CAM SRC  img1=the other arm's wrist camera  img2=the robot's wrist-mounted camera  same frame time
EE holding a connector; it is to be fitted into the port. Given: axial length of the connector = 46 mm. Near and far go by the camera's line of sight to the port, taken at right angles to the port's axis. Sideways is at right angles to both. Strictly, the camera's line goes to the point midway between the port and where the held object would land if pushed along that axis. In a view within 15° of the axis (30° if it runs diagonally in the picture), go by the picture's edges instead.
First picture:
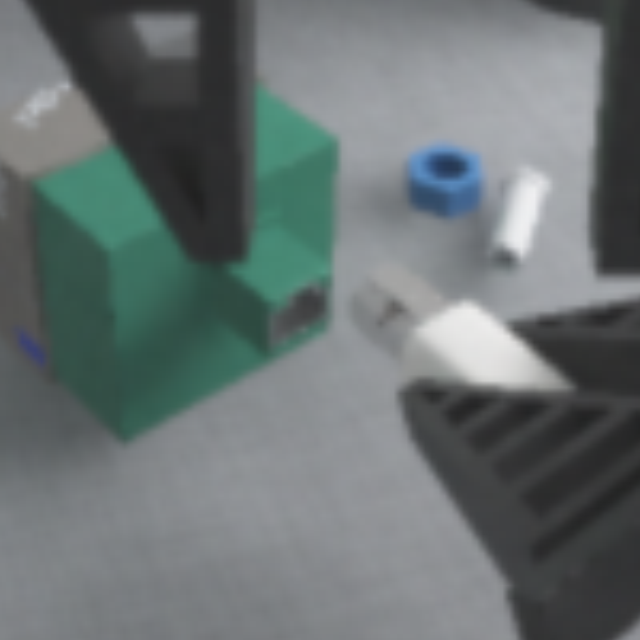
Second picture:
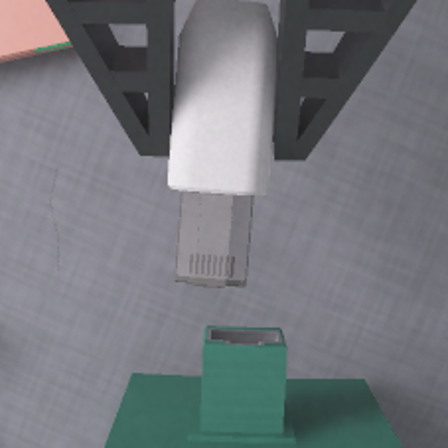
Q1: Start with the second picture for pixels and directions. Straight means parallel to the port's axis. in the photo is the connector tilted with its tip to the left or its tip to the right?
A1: left

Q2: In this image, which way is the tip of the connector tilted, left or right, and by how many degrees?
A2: Left, 2 degrees

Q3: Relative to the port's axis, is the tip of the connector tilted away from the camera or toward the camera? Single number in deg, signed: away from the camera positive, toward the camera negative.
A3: -1

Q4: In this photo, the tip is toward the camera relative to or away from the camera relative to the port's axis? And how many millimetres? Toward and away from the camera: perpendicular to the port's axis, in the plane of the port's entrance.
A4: 9.5 mm toward

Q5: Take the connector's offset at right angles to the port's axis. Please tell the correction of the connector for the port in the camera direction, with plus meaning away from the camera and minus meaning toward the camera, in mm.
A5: +9.5 mm
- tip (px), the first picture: (375, 292)
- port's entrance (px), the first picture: (301, 314)
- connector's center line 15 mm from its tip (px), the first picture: (434, 341)
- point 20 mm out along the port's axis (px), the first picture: (379, 375)
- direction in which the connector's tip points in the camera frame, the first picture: [-0.65, -0.50, 0.58]
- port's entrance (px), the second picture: (244, 335)
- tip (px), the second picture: (210, 281)
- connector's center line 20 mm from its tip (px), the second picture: (220, 160)
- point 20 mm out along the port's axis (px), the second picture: (248, 225)
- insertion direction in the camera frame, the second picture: [-0.03, 1.00, -0.01]
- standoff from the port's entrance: 11.6 mm
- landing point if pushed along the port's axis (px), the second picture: (208, 348)
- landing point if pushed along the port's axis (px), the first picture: (330, 258)

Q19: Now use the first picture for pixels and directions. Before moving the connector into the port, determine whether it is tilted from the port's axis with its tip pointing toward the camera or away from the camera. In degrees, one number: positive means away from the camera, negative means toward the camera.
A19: +1
